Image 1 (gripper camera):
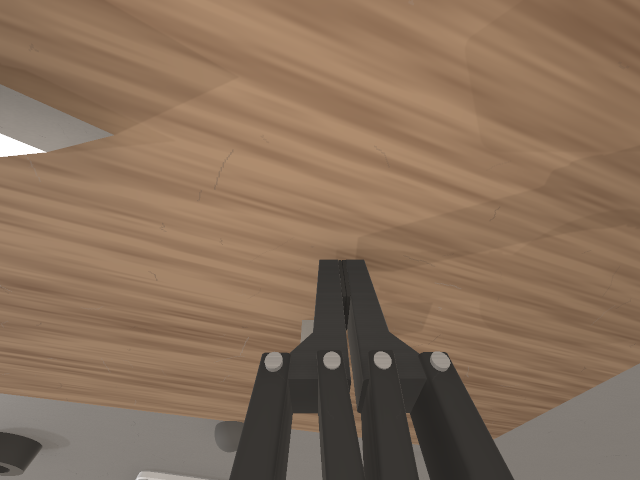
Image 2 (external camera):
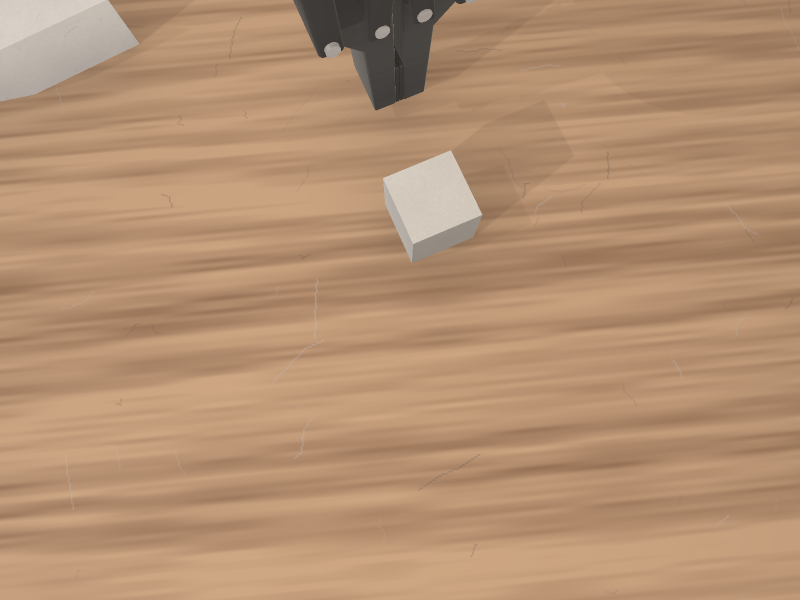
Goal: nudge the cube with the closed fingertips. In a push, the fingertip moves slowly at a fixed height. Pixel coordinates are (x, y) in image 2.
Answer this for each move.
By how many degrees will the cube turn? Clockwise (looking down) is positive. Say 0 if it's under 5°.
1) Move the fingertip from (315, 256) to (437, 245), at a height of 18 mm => -27
